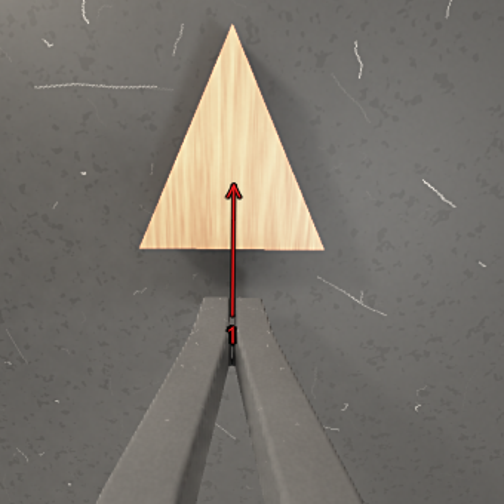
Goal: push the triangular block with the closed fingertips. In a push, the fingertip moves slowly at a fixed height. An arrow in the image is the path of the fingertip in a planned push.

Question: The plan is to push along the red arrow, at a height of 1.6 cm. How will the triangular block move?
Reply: It slides along with almost no turn.
